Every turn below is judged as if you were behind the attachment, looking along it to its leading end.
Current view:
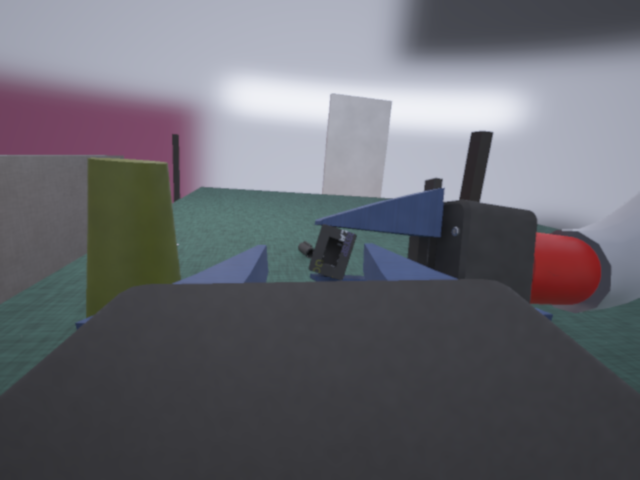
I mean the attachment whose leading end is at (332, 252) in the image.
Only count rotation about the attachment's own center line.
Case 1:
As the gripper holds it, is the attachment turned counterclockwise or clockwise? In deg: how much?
counterclockwise, 12.4°
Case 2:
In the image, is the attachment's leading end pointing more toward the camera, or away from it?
toward
